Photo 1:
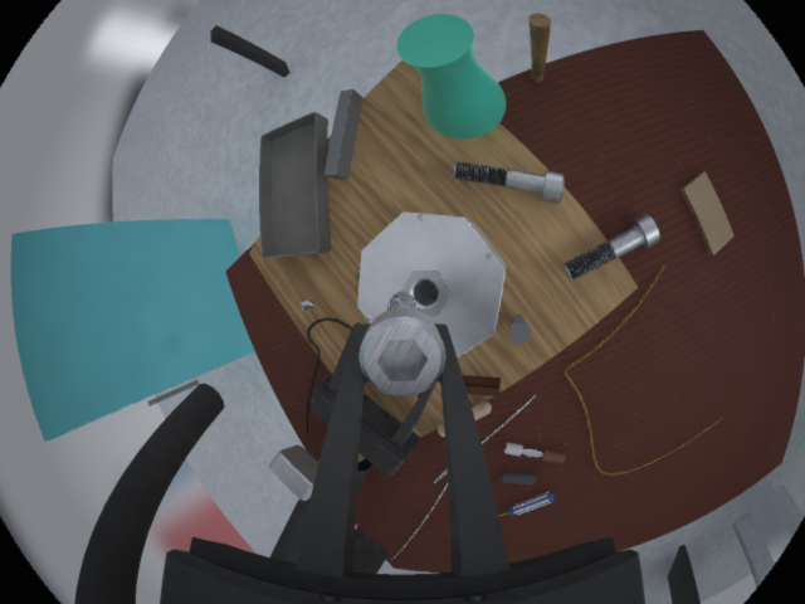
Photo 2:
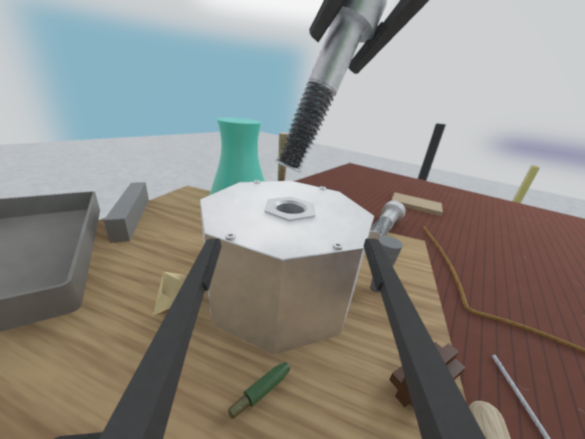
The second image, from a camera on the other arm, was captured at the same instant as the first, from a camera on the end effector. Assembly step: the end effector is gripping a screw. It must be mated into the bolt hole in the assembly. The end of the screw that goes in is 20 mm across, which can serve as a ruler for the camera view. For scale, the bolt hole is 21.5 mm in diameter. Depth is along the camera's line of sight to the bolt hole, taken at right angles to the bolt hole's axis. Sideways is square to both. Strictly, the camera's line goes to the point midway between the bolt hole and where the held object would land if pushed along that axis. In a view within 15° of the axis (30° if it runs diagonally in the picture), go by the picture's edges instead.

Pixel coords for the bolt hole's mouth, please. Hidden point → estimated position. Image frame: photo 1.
(424, 293)
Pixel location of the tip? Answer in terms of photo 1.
(402, 304)
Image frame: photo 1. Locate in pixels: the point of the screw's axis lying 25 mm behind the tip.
(402, 312)
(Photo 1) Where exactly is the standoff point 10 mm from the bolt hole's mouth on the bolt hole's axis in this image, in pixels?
(420, 295)
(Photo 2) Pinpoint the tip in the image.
(288, 167)
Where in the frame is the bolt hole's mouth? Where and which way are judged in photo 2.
(290, 206)
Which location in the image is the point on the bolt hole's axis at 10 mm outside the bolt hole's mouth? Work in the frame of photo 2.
(291, 194)
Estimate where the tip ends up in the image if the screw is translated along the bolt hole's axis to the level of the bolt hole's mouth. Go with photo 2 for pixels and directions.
(284, 209)
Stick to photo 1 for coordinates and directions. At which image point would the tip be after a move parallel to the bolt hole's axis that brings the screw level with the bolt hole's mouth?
(416, 297)
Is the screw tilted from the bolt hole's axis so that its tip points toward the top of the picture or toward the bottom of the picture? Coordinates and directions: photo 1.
up
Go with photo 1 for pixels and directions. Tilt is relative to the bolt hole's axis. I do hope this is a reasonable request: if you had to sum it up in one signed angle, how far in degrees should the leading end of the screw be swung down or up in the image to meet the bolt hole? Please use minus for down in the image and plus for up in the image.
-9°
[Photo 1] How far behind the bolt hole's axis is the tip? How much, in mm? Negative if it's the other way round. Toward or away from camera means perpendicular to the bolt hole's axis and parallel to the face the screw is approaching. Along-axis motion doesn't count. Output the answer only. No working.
7.8
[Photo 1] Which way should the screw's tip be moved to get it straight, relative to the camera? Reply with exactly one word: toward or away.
toward
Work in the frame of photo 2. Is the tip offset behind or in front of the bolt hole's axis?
in front
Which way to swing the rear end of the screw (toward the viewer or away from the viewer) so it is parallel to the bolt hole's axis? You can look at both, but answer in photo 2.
toward
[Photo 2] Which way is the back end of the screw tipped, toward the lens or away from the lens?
Away from the lens
